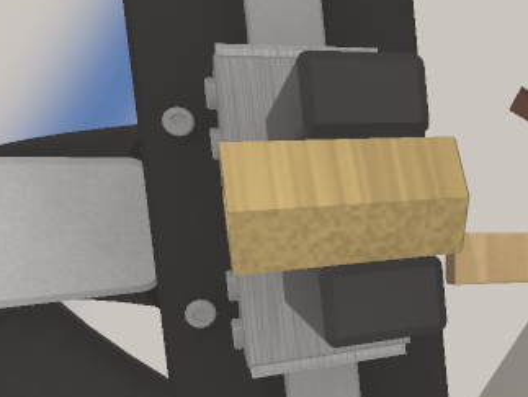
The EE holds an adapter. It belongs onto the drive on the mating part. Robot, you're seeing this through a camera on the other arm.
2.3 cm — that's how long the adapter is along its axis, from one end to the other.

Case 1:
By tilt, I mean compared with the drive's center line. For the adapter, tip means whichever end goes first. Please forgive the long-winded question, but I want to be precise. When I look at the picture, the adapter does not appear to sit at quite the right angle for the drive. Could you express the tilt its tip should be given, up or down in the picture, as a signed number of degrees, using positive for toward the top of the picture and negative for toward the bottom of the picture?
-4°

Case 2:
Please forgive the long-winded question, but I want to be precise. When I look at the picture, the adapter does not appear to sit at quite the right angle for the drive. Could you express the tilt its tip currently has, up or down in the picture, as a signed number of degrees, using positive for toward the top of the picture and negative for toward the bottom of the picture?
+4°

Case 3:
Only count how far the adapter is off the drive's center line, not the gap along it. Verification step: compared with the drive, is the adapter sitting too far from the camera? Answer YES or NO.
NO

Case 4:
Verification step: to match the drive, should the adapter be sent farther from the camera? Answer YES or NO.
YES

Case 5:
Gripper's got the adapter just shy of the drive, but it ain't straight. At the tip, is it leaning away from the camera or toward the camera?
Away

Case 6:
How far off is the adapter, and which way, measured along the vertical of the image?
7.8 mm toward the top

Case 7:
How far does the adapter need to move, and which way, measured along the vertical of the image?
7.8 mm toward the bottom

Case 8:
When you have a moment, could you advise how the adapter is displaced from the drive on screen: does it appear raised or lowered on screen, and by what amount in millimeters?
Raised, 7.8 mm
